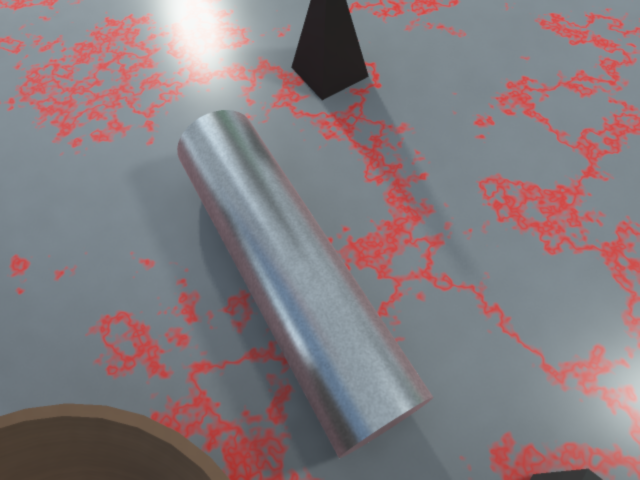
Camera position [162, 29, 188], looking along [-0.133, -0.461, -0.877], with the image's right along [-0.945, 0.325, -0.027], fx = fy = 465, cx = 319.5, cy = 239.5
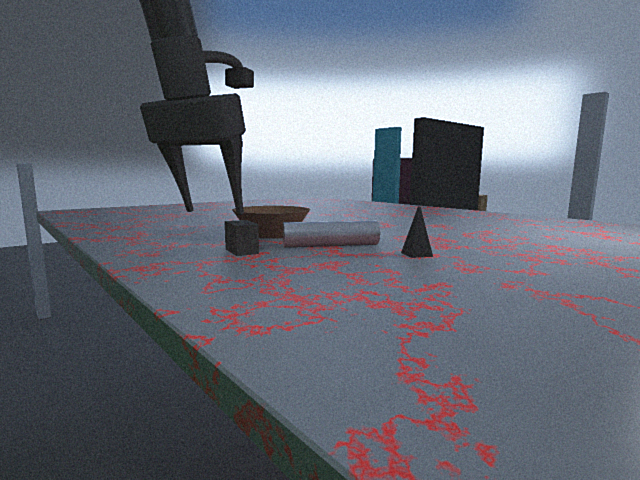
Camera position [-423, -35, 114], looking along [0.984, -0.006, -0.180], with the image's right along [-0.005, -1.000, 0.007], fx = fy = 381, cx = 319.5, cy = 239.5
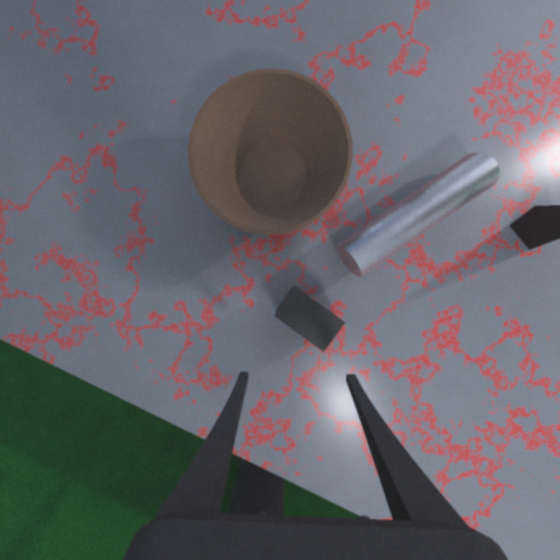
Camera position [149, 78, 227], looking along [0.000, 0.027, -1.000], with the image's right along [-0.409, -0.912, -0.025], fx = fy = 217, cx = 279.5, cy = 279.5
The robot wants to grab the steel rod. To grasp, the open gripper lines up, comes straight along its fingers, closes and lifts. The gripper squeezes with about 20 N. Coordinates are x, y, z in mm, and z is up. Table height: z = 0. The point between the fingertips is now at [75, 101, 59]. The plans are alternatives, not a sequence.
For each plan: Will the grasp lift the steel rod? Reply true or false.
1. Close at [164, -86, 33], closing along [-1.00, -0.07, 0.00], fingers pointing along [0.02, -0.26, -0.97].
false
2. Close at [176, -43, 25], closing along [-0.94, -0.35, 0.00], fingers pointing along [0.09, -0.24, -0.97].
false
